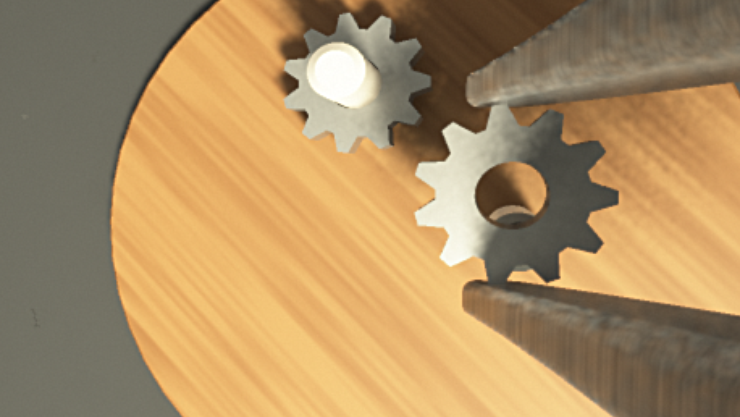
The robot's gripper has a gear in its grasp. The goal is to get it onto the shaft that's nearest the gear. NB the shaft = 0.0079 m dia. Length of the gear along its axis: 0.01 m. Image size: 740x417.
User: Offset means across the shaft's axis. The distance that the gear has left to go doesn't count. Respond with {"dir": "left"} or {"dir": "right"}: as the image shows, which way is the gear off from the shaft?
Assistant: {"dir": "left"}
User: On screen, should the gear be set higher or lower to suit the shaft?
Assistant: lower
